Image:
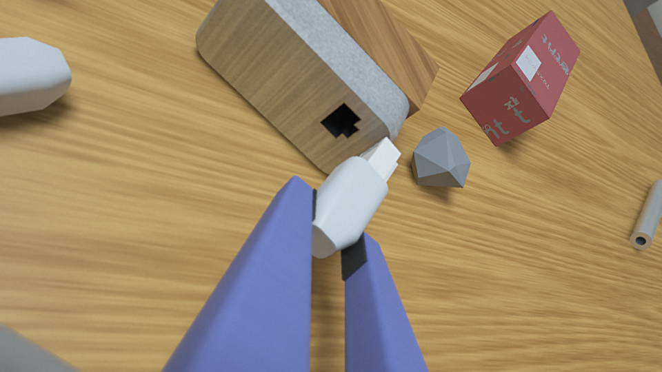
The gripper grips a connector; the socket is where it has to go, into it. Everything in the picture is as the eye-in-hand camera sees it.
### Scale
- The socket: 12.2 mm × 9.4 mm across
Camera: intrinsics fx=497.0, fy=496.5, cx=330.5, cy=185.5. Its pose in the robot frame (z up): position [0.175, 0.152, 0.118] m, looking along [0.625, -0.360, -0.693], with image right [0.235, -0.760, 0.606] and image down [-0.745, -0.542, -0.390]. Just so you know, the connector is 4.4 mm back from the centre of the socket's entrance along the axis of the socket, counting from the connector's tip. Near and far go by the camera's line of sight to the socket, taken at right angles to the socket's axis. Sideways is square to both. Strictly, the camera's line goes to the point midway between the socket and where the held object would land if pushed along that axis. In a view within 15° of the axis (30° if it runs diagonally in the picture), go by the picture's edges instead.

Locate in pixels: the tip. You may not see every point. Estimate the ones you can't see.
(380, 153)
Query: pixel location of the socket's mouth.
(339, 120)
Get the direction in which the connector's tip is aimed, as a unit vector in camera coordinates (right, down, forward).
[0.44, -0.55, 0.71]
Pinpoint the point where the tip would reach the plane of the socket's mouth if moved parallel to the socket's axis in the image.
(385, 145)
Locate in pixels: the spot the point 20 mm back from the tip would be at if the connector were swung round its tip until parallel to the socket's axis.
(358, 197)
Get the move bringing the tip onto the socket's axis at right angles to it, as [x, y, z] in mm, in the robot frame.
[2.6, 14.3, -5.7]
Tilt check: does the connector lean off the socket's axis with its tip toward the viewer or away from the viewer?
away
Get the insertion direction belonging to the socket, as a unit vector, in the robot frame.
[0.98, -0.18, 0.00]
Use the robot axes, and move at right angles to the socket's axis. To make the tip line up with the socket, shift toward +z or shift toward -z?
-z
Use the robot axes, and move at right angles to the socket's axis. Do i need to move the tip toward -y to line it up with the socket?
no
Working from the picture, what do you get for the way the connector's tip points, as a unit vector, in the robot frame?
[0.96, -0.29, -0.01]
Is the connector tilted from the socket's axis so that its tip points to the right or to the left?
right
